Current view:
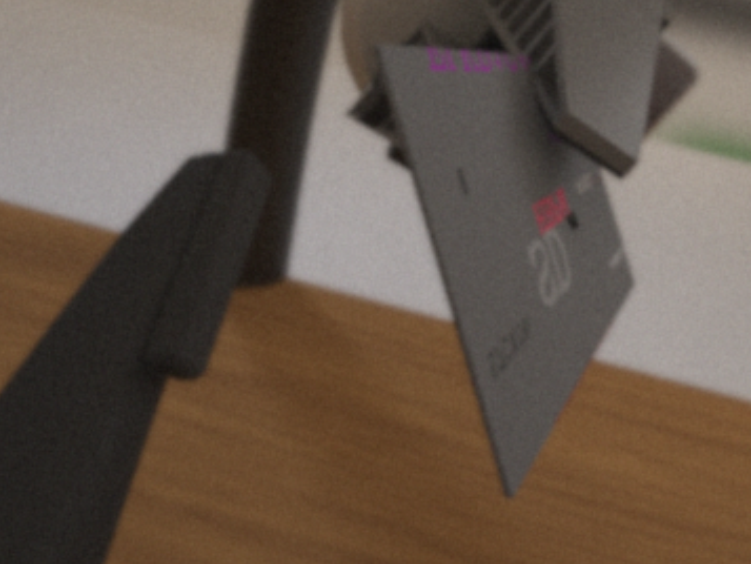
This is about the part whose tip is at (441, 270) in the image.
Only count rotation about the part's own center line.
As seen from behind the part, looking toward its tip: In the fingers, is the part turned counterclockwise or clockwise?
Counterclockwise
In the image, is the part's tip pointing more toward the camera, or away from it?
Toward
